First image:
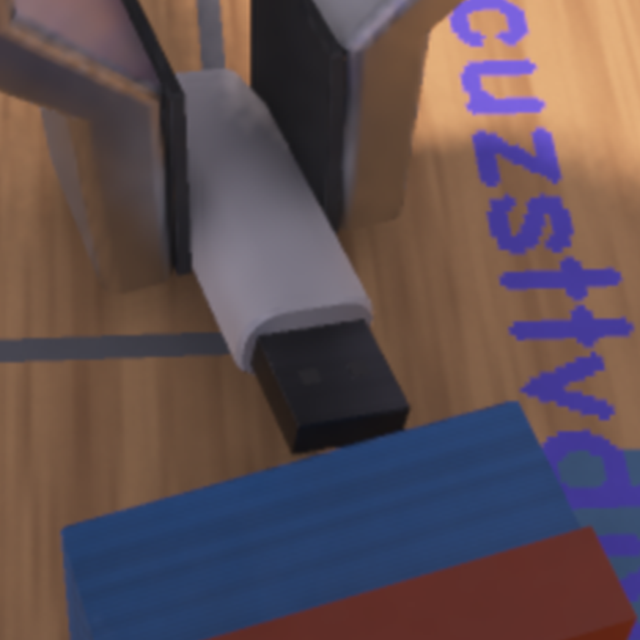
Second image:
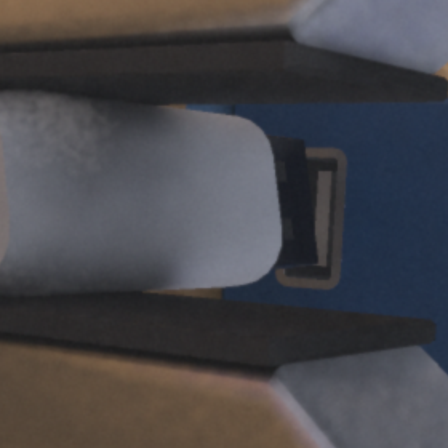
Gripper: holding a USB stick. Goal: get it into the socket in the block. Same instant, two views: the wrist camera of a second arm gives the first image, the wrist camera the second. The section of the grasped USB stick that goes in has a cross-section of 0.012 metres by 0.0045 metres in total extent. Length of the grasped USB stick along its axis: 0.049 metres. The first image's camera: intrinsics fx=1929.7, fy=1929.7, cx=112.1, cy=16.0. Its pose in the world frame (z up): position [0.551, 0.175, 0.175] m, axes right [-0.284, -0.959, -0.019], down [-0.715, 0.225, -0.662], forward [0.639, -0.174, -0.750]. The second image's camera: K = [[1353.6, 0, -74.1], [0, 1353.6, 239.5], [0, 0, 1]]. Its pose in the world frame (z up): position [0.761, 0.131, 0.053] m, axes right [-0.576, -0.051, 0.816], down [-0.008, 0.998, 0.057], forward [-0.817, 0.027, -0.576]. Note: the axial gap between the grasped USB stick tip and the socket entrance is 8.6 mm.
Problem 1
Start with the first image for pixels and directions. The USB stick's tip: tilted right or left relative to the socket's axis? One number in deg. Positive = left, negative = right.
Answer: -3

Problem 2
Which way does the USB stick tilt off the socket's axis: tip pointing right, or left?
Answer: Right

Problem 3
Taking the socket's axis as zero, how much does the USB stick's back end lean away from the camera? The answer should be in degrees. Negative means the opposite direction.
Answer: 6

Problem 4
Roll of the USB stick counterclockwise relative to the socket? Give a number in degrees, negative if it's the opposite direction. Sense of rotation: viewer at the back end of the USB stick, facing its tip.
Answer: 10

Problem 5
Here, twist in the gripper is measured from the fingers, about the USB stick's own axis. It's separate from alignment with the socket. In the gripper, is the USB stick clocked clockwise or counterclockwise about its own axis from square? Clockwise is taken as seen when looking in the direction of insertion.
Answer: Counterclockwise

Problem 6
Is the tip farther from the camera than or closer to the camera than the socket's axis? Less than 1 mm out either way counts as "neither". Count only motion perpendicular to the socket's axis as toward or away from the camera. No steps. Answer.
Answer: neither

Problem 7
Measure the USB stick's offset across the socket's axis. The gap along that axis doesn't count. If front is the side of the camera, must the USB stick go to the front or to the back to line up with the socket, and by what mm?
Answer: To the back, 0.7 mm.
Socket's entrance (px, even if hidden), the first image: (373, 518)
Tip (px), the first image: (352, 432)
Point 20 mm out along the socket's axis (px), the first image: (299, 344)
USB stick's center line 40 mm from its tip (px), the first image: (215, 153)
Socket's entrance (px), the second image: (310, 218)
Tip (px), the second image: (291, 204)
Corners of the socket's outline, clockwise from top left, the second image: (291, 156), (338, 157), (330, 280), (284, 277)
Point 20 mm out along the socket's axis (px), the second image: (233, 213)
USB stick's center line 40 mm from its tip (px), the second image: (35, 194)
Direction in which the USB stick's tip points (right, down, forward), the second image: [0.67, 0.00, 0.74]
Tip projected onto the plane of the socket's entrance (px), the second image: (321, 207)
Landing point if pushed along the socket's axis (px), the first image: (385, 510)
